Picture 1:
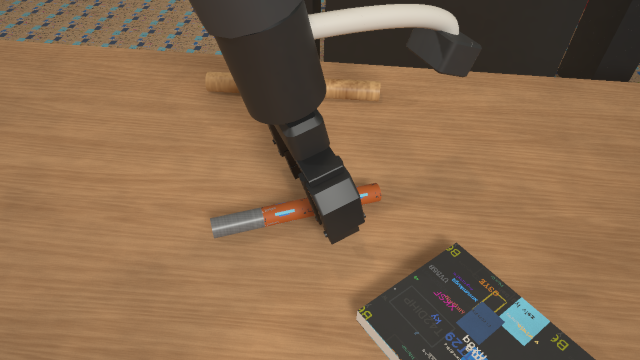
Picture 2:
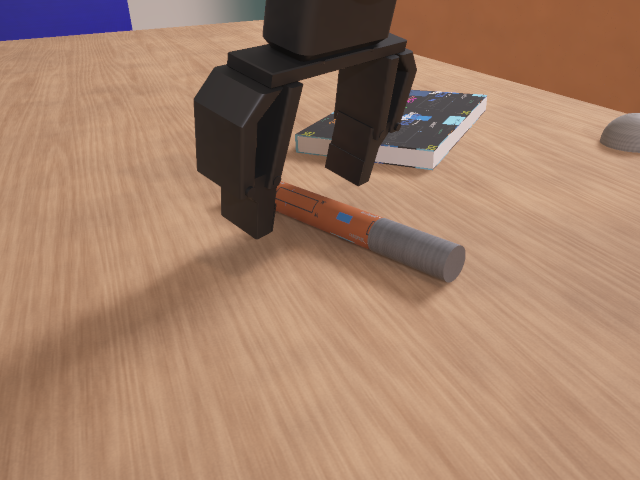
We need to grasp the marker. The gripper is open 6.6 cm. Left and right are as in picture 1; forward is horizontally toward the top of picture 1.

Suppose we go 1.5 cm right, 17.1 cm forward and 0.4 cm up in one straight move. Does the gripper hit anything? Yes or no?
Yes
